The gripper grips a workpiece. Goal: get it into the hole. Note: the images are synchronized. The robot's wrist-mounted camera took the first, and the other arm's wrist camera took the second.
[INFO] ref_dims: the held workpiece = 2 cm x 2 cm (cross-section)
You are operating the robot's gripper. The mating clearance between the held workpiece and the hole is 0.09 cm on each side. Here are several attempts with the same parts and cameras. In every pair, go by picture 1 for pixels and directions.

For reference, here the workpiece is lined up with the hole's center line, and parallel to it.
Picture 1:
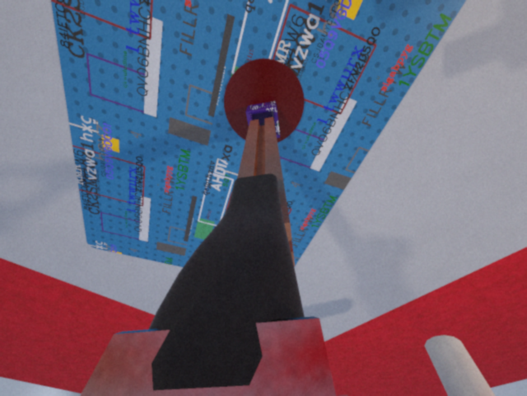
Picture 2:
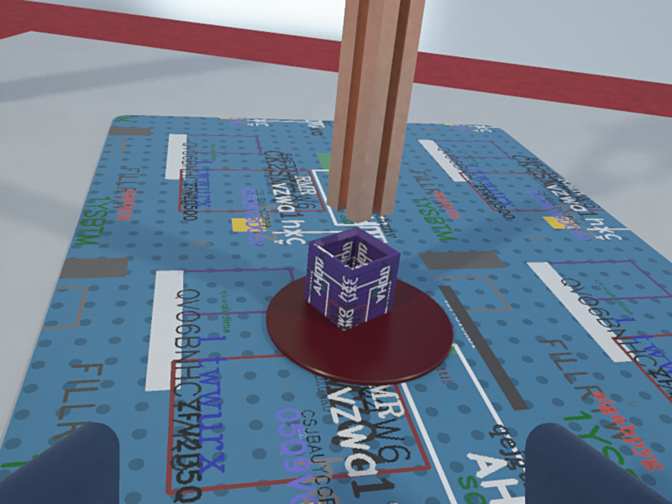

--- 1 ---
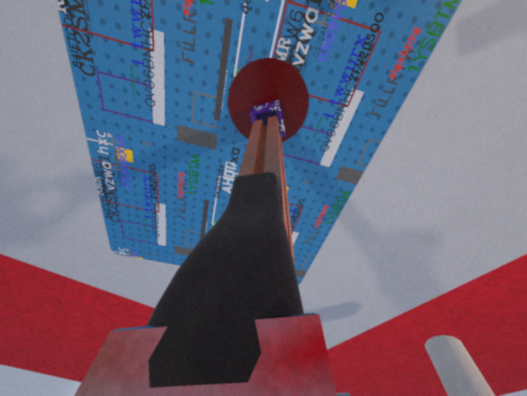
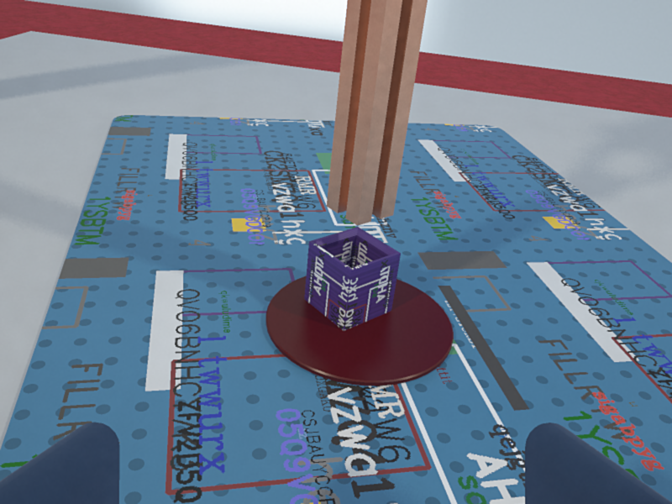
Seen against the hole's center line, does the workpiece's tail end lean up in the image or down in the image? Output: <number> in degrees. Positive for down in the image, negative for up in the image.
0
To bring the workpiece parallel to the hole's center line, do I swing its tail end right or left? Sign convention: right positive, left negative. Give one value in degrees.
0
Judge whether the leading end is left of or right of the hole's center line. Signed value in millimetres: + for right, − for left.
0
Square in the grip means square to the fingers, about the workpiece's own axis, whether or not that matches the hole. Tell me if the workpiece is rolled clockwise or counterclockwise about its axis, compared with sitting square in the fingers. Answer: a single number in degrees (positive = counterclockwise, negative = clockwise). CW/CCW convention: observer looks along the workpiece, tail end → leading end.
5
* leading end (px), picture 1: (267, 130)

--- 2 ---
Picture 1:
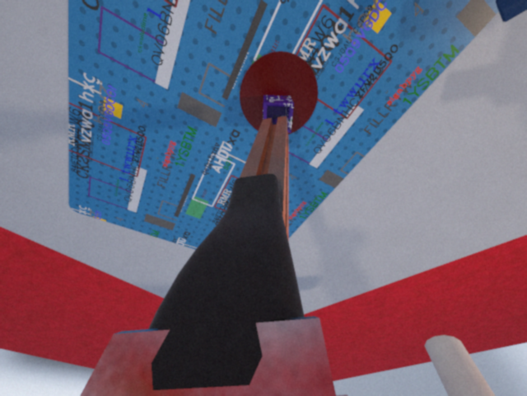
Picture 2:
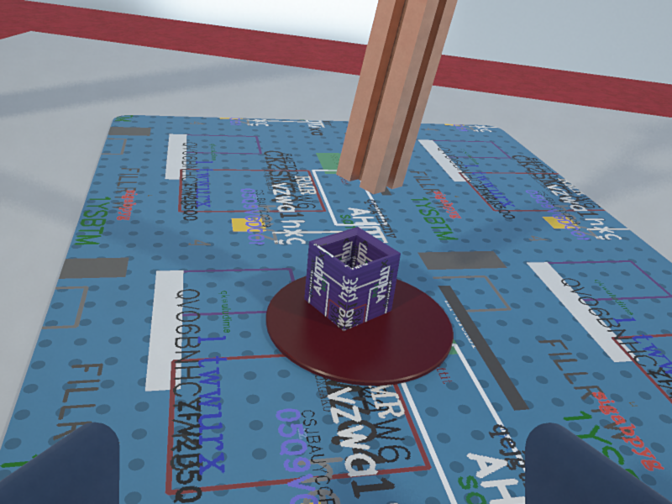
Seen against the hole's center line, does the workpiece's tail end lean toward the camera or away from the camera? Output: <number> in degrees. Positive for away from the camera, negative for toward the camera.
-5
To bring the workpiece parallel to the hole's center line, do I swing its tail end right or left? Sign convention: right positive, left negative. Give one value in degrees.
5
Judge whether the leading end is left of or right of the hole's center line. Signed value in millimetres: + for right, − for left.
-3
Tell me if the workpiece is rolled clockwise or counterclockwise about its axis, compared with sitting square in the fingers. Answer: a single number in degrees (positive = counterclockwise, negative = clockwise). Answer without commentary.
0
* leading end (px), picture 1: (276, 129)
